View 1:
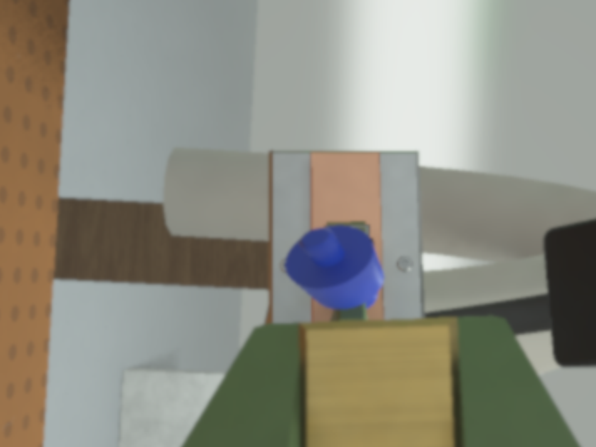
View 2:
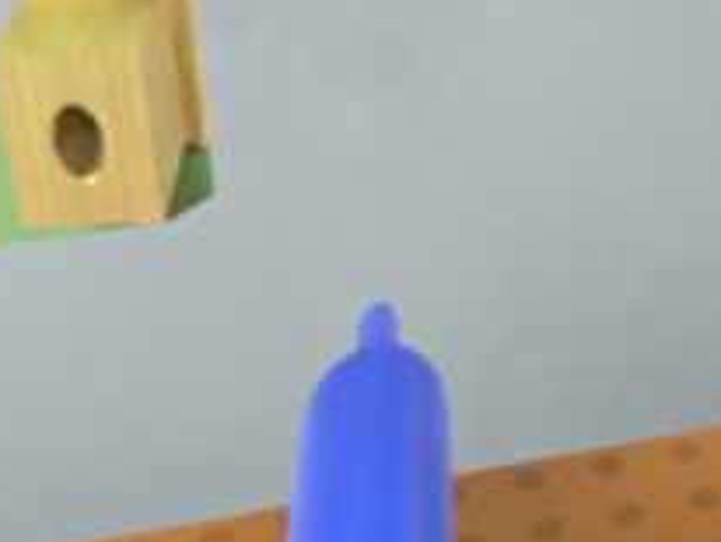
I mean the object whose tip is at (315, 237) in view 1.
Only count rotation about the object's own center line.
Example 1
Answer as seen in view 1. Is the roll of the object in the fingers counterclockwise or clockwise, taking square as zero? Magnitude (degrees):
16° counterclockwise
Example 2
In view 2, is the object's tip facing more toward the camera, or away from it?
away
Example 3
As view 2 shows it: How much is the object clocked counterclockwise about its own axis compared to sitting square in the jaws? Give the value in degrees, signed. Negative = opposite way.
-16
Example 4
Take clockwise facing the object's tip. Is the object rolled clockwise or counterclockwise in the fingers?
counterclockwise
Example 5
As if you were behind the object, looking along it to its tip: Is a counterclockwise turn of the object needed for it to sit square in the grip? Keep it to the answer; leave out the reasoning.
yes
